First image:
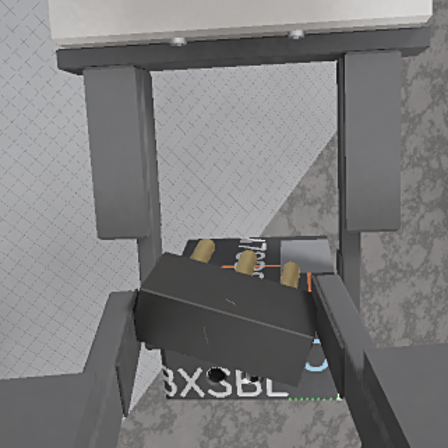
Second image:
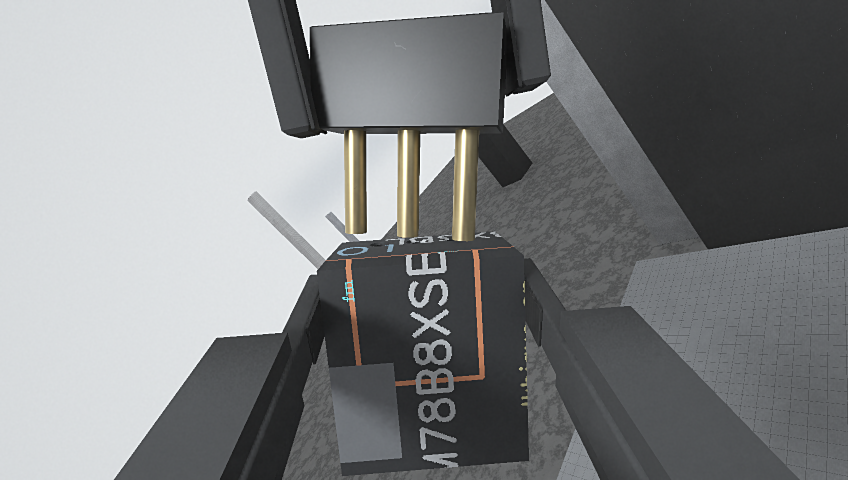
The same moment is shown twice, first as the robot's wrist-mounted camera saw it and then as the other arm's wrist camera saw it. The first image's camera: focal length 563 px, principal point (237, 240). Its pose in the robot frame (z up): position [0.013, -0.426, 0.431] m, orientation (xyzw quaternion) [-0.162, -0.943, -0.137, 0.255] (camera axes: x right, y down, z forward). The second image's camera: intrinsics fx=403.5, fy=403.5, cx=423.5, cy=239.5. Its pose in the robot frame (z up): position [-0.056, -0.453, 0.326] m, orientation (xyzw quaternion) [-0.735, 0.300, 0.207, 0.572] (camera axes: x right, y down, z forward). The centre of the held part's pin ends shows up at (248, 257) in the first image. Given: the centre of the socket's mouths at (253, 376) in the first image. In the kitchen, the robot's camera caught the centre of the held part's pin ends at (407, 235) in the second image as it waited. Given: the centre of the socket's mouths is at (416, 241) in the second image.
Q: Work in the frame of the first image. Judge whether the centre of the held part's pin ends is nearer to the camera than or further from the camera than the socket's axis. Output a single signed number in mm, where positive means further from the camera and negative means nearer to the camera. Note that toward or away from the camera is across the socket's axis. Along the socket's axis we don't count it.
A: -45
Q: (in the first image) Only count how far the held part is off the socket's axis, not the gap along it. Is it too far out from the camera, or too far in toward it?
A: Too far in toward the camera, 45 mm.
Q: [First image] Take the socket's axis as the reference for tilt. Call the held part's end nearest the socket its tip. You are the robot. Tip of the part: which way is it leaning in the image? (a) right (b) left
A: a
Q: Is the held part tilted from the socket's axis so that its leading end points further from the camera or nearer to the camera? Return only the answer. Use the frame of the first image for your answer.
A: Nearer
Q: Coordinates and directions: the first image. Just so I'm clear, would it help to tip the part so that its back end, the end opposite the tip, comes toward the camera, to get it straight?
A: Yes
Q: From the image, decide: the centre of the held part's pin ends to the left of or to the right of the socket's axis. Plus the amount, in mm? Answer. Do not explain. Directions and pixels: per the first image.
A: Left, 5 mm
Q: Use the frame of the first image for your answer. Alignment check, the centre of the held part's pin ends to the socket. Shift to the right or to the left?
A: Right
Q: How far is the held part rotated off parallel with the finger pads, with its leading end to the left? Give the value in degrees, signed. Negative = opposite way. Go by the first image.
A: -13
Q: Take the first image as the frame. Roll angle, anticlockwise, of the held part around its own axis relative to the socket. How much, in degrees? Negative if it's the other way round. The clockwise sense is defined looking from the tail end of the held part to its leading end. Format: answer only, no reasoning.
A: -16
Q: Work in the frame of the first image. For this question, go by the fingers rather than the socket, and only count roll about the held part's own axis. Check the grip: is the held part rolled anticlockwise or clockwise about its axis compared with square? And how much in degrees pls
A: Clockwise, 16°
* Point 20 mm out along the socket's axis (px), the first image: (249, 417)
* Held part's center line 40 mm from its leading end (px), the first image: (220, 336)
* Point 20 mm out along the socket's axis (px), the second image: (412, 180)
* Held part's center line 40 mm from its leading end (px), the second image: (410, 36)
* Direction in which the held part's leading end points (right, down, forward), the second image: [-0.02, 0.99, 0.17]
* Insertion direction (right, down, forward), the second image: [0.07, 0.98, 0.18]
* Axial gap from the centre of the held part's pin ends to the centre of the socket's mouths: 10 mm
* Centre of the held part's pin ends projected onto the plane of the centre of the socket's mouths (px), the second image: (411, 280)
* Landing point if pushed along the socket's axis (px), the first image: (250, 244)
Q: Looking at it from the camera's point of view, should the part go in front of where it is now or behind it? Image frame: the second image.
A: behind
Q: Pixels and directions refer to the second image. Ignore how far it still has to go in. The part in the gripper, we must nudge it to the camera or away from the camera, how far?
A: Away from the camera, 45 mm.
